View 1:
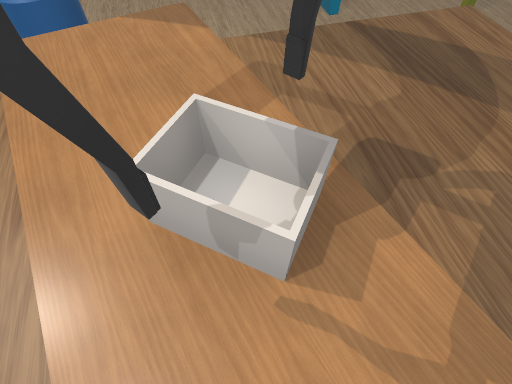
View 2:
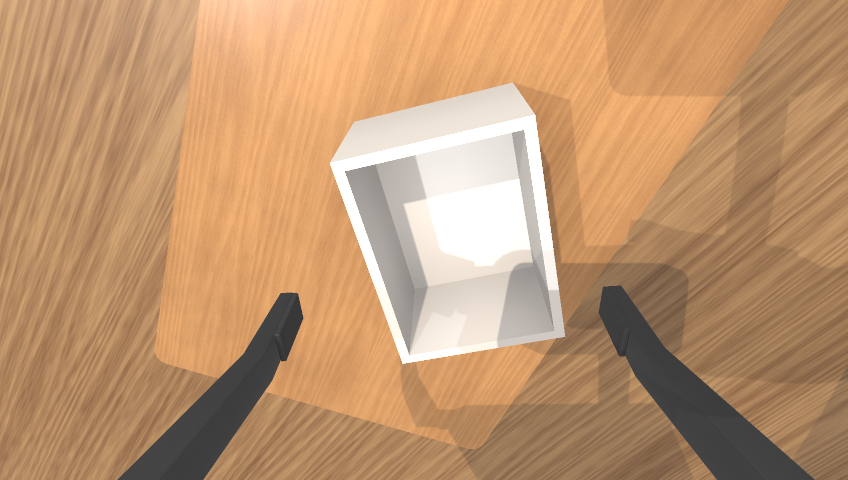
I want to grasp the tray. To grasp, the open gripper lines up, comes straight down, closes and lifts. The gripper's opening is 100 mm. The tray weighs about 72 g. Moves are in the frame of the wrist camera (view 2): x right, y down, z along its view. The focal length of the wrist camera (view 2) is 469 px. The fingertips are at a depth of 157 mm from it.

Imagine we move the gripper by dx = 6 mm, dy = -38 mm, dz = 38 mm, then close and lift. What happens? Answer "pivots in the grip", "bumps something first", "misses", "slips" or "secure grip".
secure grip

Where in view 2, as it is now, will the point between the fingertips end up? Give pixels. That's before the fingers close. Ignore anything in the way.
(457, 199)

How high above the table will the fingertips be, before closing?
23 mm
